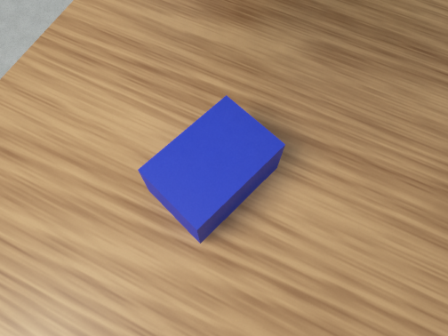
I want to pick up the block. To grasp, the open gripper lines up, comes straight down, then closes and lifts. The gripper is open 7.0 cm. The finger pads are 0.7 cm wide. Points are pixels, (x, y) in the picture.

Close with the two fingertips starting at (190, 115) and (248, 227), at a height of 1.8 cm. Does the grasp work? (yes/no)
yes
